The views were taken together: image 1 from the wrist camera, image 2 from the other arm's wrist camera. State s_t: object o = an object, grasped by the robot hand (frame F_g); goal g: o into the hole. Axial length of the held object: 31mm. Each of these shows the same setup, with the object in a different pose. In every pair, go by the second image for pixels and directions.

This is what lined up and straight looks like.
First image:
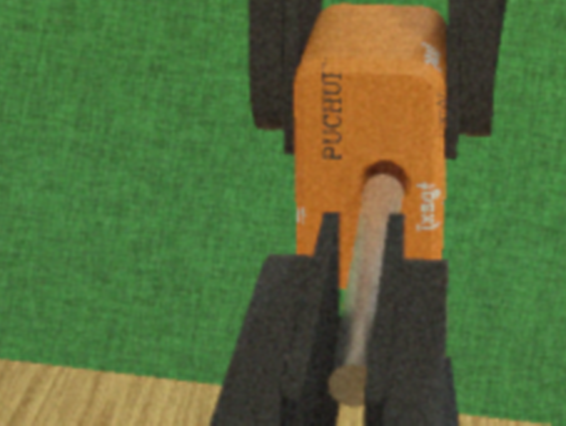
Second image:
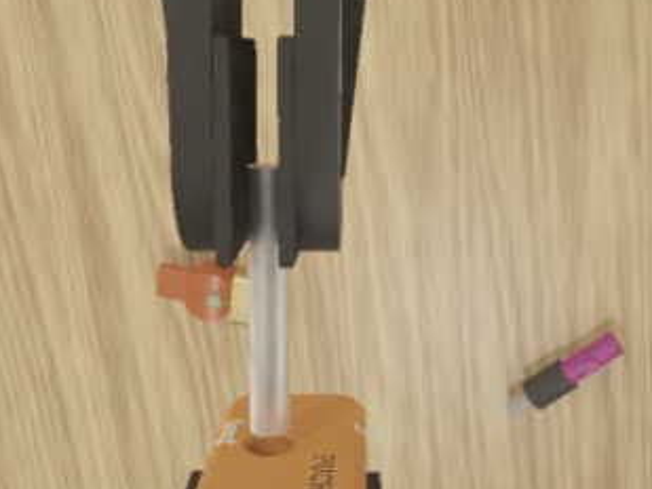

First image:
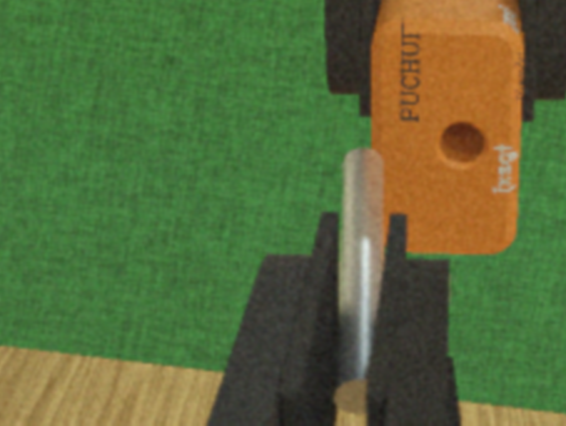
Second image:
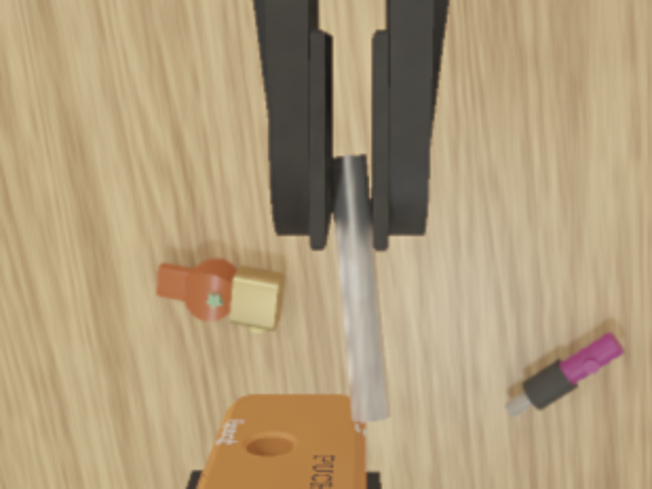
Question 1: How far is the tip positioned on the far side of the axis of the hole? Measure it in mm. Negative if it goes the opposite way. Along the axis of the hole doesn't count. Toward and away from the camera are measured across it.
+0.5

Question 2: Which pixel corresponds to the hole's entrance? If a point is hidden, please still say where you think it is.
(270, 443)

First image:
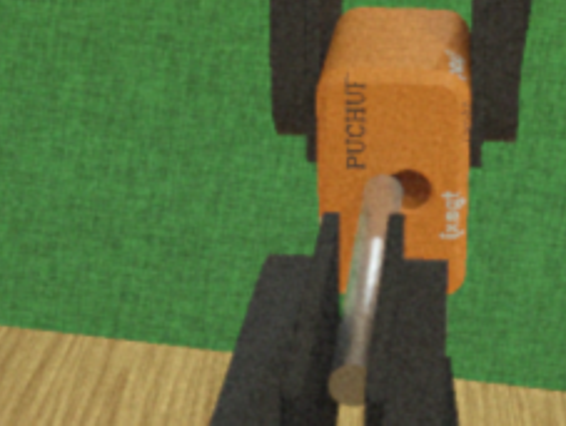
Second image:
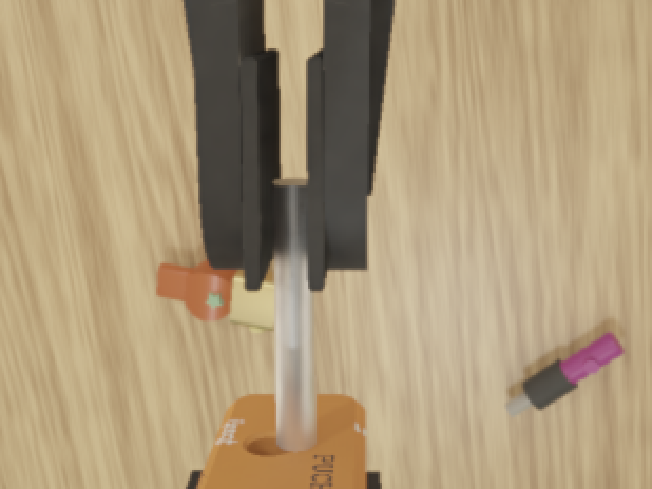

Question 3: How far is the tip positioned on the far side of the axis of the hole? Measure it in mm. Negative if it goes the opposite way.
-0.4

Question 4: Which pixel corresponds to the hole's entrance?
(270, 443)

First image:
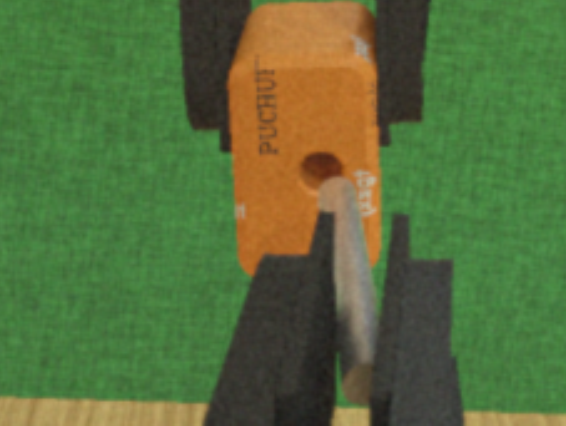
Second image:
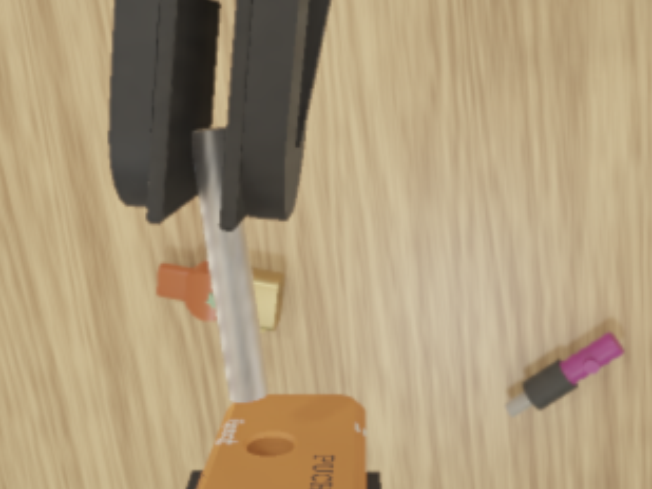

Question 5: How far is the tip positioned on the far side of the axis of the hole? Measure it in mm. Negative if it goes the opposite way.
-0.7

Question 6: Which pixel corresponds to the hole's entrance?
(270, 443)
